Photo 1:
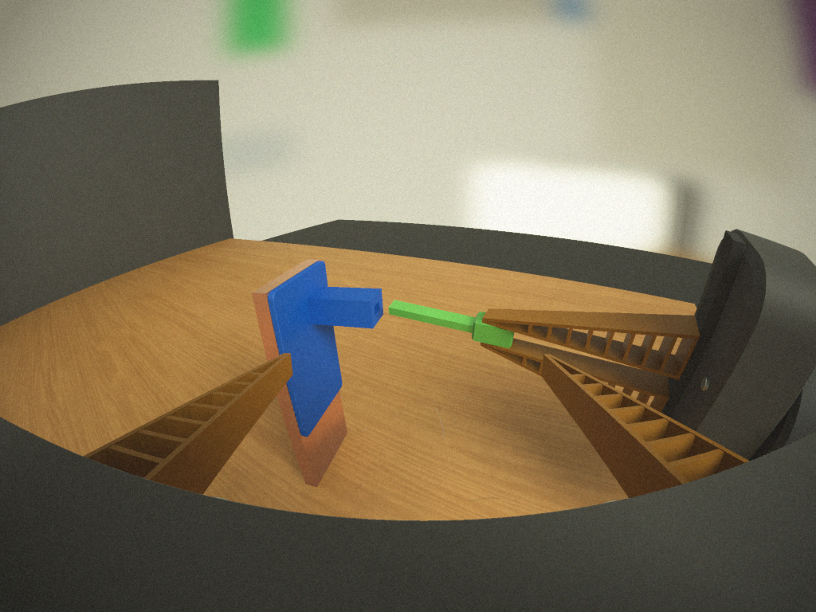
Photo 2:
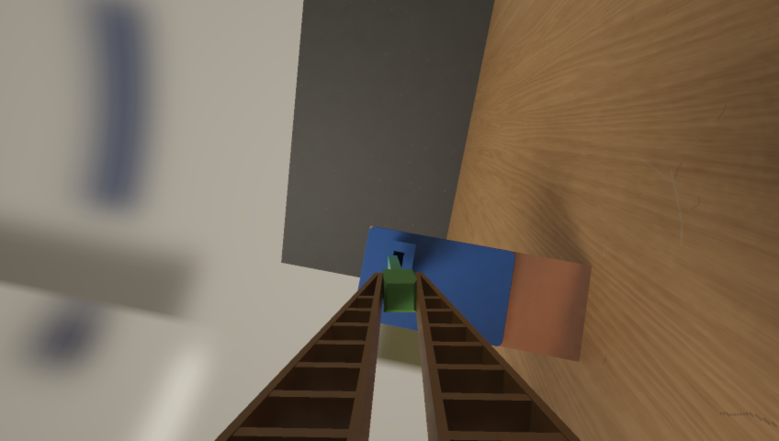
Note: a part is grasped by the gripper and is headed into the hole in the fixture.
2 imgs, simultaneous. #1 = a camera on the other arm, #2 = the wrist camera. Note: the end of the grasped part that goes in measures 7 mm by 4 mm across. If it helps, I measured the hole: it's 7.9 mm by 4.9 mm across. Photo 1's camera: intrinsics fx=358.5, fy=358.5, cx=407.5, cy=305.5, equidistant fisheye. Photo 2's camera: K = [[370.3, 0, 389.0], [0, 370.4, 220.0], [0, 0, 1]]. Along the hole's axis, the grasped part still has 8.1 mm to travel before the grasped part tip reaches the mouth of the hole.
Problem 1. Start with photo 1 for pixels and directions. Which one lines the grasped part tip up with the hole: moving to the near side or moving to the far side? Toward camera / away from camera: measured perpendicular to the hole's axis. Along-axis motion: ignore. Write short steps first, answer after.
Tip at (391, 306), hole at (377, 308)
Gap along the axis ≈ 8.1 mm
Pushed straight in, it lands at (375, 306)
Its miss has a component of 1.6 px to the near side
Scale that way ≈ 0.64 px/mm
Offset = 1.6 / 0.64 = 2.5 mm
Answer: Far side
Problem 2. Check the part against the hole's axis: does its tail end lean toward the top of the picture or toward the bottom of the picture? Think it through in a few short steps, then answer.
Tip at (391, 306)
50 mm back along its center line: (492, 329)
If it were straight, that would be at (495, 312)
The difference has a component of 16.9 px toward the bottom of the picture
At about 2.18 px/mm, that's 16.9 / 2.18 = 7.8 mm
Its tail end leans asin(7.8 / 50) = 9° that way, so its tip points toward the top of the picture
Answer: Down
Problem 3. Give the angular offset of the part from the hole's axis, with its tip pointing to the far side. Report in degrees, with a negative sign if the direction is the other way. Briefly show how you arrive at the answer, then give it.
If it were straight, the part would be seen about 74° from end-on
It's seen about 70° from end-on
Its tail end leans 74 - 70 = 4° to the near side, so its tip points to the far side
Answer: 4
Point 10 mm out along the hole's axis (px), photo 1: (396, 309)
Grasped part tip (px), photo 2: (392, 263)
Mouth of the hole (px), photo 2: (397, 259)
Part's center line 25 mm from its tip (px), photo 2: (395, 273)
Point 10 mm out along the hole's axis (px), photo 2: (397, 259)
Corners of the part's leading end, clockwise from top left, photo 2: (388, 255), (396, 255), (396, 270), (388, 270)
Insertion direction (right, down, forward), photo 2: [0.05, 0.10, 0.99]
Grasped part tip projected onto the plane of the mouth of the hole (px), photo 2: (393, 263)
